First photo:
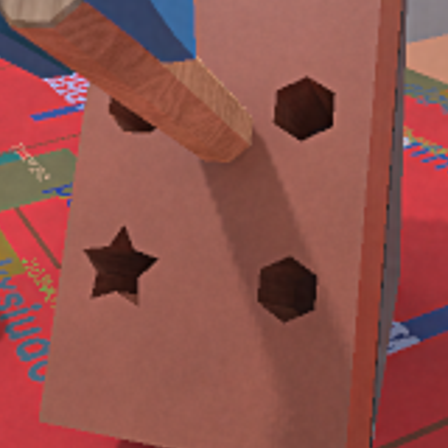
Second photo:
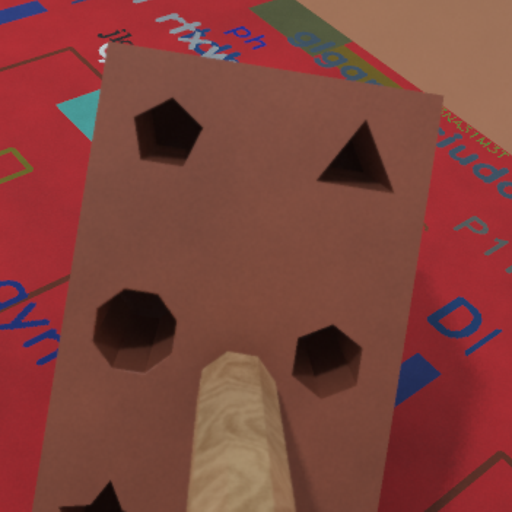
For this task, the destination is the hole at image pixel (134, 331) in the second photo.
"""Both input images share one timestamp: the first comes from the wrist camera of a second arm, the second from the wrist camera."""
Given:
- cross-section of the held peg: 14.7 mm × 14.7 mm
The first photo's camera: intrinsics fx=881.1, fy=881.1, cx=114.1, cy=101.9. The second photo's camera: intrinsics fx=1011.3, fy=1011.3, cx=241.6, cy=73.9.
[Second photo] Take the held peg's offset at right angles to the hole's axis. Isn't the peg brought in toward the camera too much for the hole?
No

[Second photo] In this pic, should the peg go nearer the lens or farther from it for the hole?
Nearer

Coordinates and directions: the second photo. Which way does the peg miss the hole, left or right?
right
